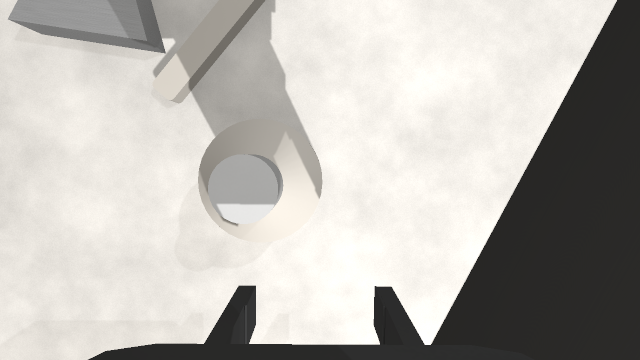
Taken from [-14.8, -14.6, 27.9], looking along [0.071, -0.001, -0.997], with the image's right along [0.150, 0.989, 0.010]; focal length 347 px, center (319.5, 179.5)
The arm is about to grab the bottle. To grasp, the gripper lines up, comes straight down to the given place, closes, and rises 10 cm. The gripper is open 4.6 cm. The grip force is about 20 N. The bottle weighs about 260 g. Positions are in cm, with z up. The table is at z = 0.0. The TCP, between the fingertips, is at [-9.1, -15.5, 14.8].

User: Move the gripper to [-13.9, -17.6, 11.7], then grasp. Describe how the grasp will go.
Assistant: It's held firmly, and lifts cleanly.

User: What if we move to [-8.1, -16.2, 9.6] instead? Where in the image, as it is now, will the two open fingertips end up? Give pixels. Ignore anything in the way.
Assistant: [263, 283] and [348, 283]

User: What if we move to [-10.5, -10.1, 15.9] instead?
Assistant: [395, 255] and [524, 256]

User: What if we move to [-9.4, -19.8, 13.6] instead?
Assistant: [158, 300] and [267, 301]

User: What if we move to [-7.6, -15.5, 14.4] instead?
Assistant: [263, 335] and [377, 336]

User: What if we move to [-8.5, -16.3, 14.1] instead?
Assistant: [242, 313] and [354, 314]

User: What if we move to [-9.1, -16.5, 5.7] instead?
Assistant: [266, 247] and [336, 247]

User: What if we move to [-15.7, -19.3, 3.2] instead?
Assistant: [216, 153] and [281, 154]

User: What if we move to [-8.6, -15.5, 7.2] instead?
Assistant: [279, 258] and [354, 259]
